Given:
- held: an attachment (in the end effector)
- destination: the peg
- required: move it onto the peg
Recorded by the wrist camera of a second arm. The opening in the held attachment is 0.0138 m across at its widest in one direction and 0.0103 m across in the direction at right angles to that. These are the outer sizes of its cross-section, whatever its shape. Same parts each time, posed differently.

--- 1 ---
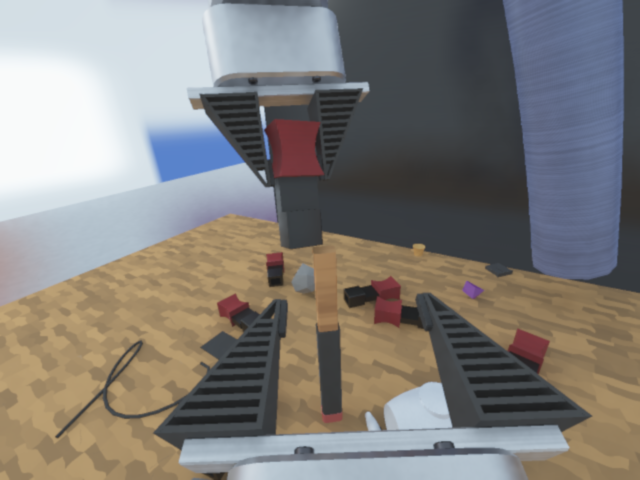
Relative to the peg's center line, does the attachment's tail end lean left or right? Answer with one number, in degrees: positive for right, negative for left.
-1

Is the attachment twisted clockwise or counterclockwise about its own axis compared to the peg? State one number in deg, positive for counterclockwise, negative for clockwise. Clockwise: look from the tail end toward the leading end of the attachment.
+21

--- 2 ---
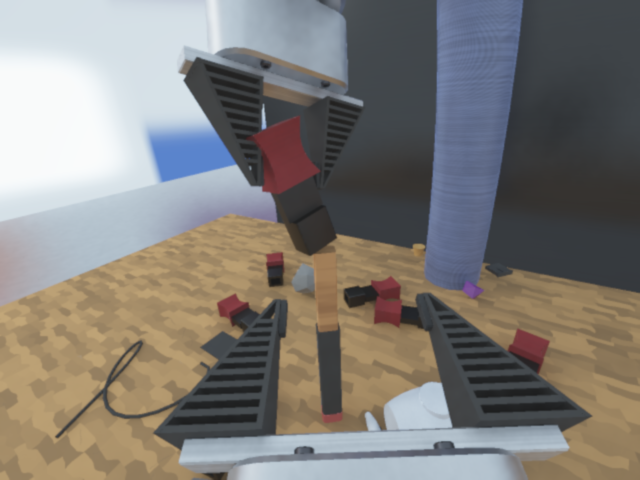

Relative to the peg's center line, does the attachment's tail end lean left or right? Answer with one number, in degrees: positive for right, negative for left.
-17

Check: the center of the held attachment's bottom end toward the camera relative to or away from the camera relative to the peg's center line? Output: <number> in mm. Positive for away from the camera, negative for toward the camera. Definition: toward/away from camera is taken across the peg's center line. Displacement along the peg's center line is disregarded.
-0.8

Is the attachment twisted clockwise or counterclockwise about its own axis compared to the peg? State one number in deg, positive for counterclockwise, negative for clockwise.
+29

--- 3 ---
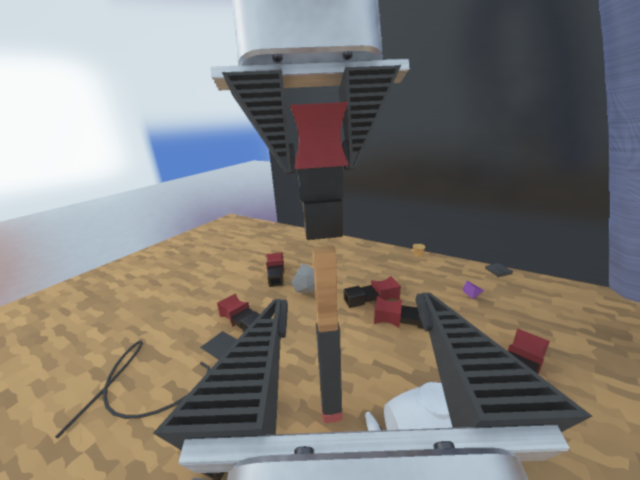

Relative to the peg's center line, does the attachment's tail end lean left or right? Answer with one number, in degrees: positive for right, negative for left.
0

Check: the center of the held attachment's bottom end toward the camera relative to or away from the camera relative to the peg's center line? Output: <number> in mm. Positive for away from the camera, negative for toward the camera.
0.0

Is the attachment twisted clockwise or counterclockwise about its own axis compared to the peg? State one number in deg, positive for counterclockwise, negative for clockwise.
0

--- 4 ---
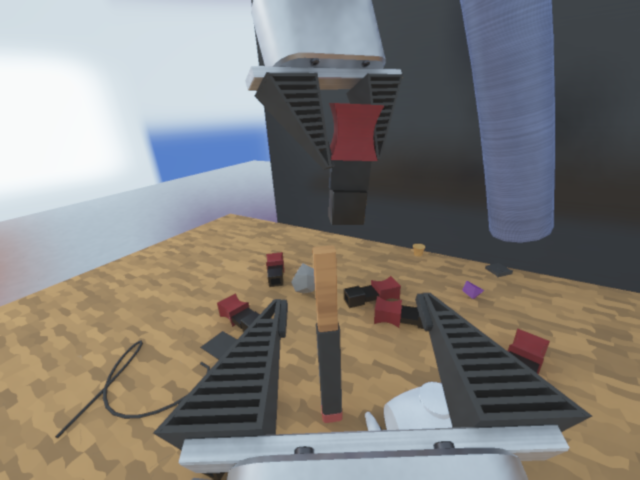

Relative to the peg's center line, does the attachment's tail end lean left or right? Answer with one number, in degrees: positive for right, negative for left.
+5

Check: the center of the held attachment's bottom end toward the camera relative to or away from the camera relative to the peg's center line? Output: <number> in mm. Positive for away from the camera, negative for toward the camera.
+21.3

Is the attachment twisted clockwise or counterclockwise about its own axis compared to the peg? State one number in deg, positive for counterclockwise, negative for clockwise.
-1

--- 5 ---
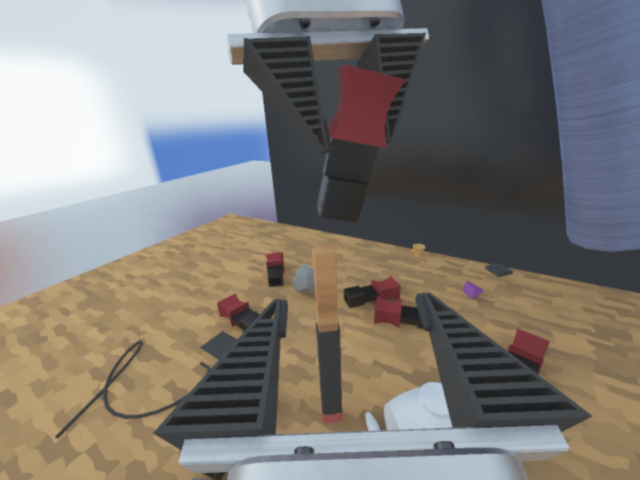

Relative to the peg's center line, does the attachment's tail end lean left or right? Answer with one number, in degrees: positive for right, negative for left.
+14

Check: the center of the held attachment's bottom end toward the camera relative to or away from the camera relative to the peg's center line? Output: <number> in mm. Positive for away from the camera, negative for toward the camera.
-5.1

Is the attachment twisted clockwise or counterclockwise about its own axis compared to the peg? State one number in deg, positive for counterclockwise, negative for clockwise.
+1

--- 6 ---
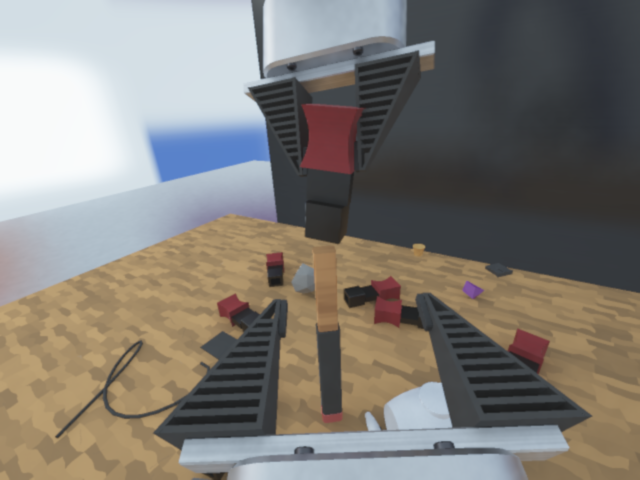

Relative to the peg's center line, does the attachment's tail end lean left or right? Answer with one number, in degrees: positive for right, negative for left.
+6

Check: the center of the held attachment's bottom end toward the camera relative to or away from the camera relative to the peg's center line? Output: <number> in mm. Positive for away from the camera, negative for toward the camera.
-0.8

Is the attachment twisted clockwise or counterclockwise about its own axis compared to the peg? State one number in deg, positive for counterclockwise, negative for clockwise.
-26

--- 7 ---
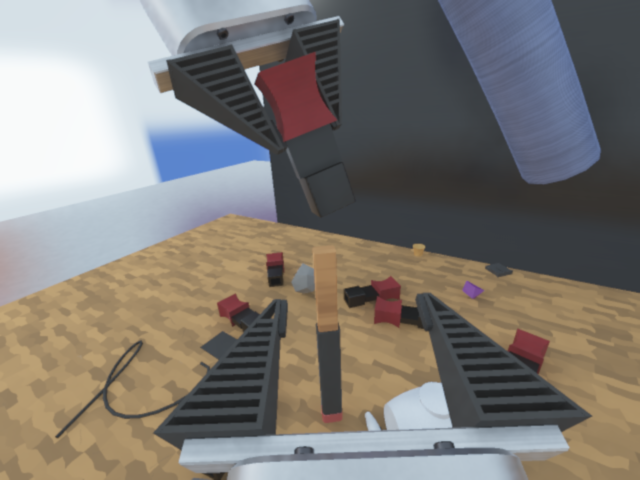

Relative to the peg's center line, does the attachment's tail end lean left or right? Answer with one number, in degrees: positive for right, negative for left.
-18

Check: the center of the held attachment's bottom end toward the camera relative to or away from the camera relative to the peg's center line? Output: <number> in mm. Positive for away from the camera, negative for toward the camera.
-7.2

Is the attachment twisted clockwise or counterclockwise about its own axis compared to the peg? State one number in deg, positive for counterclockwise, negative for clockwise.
+12
